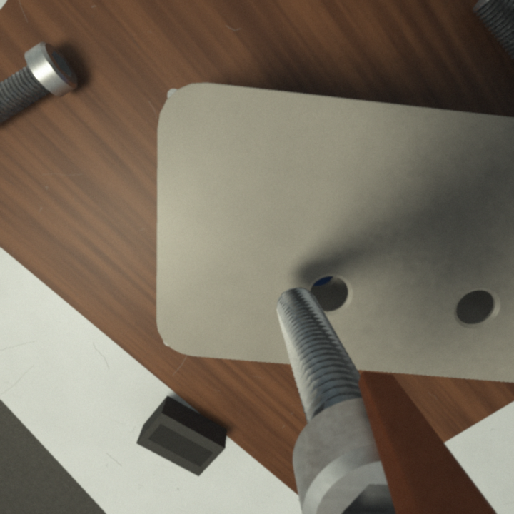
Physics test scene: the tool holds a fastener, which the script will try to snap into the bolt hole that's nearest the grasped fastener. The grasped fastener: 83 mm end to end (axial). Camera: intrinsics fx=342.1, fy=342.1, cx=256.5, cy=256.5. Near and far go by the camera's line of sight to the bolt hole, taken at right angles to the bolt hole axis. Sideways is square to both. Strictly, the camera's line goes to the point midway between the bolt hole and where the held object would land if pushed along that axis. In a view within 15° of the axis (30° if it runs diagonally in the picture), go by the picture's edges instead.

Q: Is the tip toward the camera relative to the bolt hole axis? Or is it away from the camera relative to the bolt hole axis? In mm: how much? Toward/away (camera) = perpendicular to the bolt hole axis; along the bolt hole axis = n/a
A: 10 mm toward
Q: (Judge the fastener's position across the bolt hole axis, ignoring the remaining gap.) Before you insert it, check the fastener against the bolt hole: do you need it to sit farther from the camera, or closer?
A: Farther
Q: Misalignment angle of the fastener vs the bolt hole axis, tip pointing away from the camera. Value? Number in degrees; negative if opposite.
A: 3
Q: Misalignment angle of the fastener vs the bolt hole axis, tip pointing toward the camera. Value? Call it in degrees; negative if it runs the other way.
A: -3
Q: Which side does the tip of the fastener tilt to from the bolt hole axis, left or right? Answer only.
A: left
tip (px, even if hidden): [296, 305]
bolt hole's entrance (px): [329, 295]
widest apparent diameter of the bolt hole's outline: 39 px
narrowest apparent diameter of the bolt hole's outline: 35 px
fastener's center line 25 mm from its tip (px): [309, 336]
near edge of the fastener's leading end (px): [290, 289]
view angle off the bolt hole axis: 28 degrees
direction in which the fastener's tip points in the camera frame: [-0.05, -0.26, 0.97]
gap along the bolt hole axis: 18 mm
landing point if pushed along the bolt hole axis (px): [291, 286]
